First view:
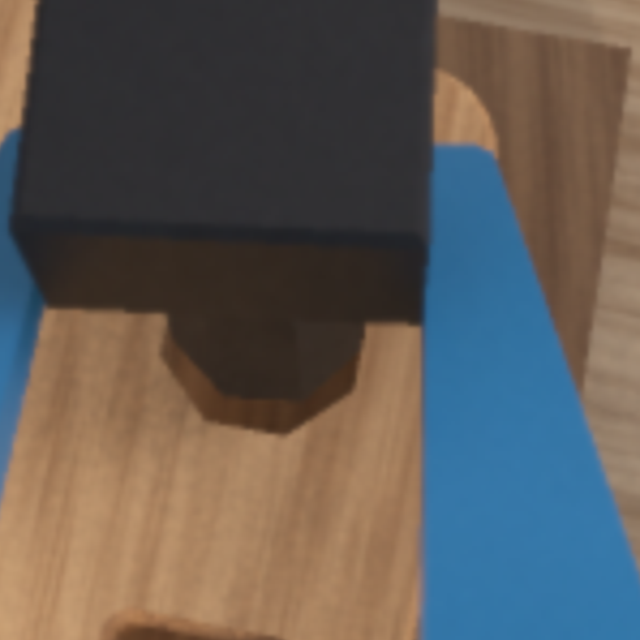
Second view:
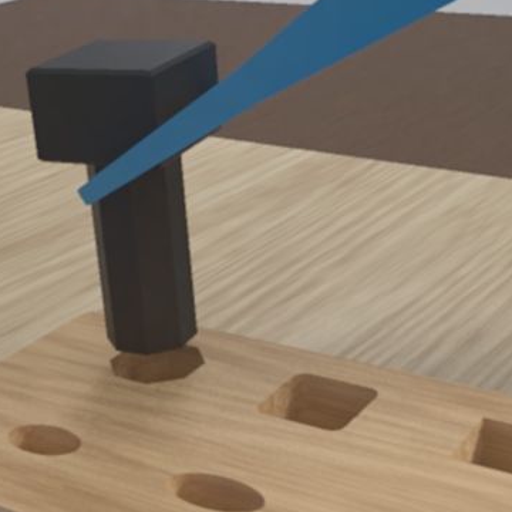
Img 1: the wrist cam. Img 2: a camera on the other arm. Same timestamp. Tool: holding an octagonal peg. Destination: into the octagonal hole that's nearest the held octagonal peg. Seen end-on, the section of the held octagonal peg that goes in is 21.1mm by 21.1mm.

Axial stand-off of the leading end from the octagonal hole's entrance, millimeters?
7 mm

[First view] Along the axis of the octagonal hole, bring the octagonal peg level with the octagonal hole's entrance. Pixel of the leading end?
(271, 325)

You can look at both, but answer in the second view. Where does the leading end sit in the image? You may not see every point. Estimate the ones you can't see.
(152, 335)

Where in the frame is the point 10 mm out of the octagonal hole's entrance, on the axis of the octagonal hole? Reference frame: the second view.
(153, 325)

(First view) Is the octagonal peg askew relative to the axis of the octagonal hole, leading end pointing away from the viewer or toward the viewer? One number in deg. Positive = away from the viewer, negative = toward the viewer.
-1.0

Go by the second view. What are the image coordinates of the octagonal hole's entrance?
(157, 361)

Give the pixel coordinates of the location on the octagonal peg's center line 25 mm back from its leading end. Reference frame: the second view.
(142, 241)

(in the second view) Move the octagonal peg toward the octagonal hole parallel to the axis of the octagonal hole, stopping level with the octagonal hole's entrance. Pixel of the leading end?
(154, 359)

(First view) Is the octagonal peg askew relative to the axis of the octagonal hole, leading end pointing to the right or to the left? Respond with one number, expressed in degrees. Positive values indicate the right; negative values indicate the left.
+0.2

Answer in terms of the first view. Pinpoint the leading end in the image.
(269, 309)

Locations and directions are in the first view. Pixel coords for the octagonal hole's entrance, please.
(264, 334)

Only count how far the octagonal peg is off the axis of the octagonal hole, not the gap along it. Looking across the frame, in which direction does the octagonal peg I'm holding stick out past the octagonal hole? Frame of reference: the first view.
To the right.

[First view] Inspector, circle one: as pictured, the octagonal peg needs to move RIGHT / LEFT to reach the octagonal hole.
Left

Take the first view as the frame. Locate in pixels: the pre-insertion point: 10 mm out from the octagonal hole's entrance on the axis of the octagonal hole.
(260, 311)

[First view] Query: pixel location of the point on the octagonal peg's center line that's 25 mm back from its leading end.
(258, 236)

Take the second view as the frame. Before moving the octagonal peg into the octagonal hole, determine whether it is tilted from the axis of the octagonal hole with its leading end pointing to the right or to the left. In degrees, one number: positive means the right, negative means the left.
+1.0
